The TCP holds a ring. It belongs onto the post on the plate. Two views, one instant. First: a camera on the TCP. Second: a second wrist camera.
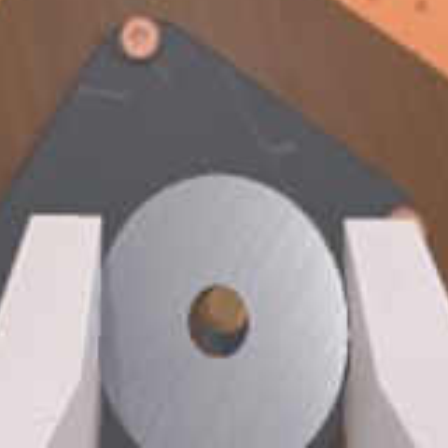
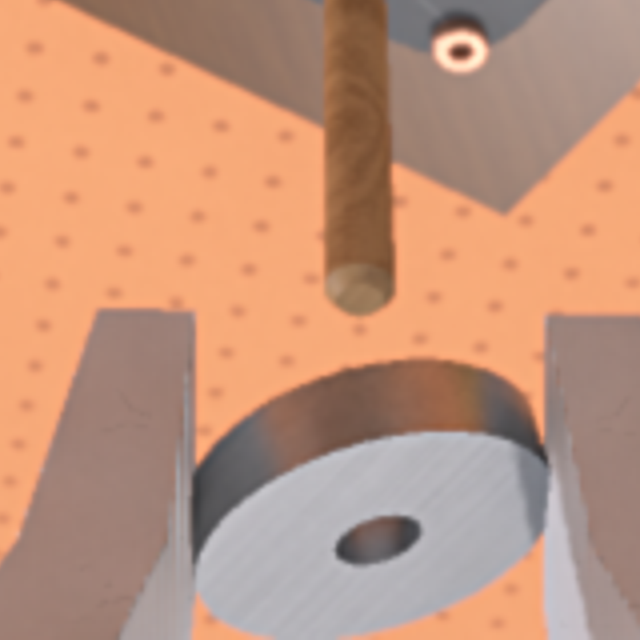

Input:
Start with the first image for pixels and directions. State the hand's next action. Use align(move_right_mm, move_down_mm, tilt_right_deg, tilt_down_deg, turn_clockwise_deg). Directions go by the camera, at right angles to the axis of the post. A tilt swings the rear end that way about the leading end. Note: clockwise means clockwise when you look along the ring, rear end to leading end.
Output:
align(0.0, 0.0, 12, 6, 0)
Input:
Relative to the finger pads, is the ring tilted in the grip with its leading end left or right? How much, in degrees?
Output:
12.0° right
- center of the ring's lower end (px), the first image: (227, 320)
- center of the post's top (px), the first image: (224, 303)
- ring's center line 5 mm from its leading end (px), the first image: (219, 321)
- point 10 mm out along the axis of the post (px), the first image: (226, 315)
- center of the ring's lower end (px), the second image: (362, 464)
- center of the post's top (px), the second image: (360, 301)
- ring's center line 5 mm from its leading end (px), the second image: (376, 530)
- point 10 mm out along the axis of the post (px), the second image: (361, 411)
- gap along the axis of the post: 14 mm
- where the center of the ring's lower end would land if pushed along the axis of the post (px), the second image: (360, 301)
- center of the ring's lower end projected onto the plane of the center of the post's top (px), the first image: (225, 303)
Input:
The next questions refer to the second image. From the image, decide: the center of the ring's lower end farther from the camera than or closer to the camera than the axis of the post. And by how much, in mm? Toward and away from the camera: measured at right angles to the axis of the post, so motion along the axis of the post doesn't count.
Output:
0 mm
